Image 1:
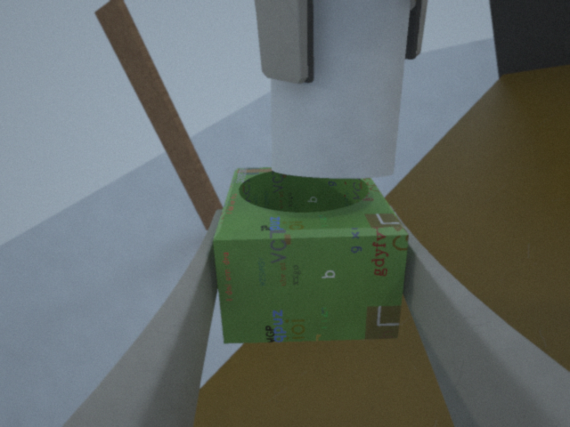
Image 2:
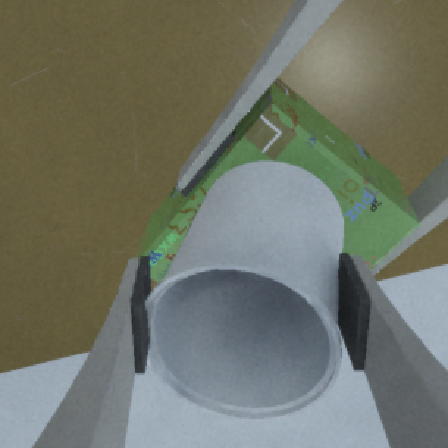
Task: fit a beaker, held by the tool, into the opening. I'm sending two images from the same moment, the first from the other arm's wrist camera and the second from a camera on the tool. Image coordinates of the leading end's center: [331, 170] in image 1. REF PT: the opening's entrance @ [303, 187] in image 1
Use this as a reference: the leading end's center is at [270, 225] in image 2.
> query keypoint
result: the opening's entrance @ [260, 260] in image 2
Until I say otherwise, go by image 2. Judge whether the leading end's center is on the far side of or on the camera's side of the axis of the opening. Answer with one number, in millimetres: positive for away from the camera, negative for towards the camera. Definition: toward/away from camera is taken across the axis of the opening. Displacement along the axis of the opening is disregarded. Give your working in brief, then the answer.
Image 2: leading end at [270, 225], opening at [260, 260]
Image 1: leading end at [331, 170], opening at [303, 187]
Let g be the gap along the axis, d the offset away from image 2's camera, and s the offset to the right in image 2
s ≈ 3.2 mm
In image 2 it looks -10.0 mm out along the axis: 0.47 g + 0.88 d - 0.01 s = -10.0
In image 1 it looks 5.5 mm out along the axis: 0.94 g + 0.24 d - 0.24 s = 5.5
Solving: g = 11.1 mm, d = -17.2 mm
So: -17.2
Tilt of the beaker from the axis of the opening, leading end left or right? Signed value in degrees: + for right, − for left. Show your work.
Leading end at [270, 225]
50 mm back along its center line: [238, 340]
If it were straight, that would be at [273, 322]
The difference has a component of 35.0 px left
At about 4.49 px/mm, that's 35.0 / 4.49 = 7.8 mm
Its rear end leans asin(7.8 / 50) = 9° that way, so its leading end points right
So: 9
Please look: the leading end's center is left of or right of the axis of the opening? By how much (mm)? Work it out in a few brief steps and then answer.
Leading end at [270, 225], opening at [260, 260]
Gap along the axis ≈ 11.2 mm
Pushed straight in, it lands at [270, 209]
Its miss has a component of 10.5 px right
Scale that way ≈ 3.29 px/mm
Offset = 10.5 / 3.29 = 3.2 mm
So: Right, 3.2 mm
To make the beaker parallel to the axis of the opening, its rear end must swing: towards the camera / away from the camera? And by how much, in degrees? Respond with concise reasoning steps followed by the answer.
Leading end at [270, 225]
50 mm back along its center line: [238, 340]
If it were straight, that would be at [273, 322]
The difference has a component of 21.4 px away from the camera
At about 3.72 px/mm, that's 21.4 / 3.72 = 5.8 mm
Its rear end leans asin(5.8 / 50) = 7° that way, so its leading end points towards the camera
So: Towards, 7°
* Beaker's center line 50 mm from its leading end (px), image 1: [338, 10]
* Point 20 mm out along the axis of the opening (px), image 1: [303, 135]
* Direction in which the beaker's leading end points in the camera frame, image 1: [-0.02, 0.98, 0.22]
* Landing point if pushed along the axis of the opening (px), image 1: [331, 200]
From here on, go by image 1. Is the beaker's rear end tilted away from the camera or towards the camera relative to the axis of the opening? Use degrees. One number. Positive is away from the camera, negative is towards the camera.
11
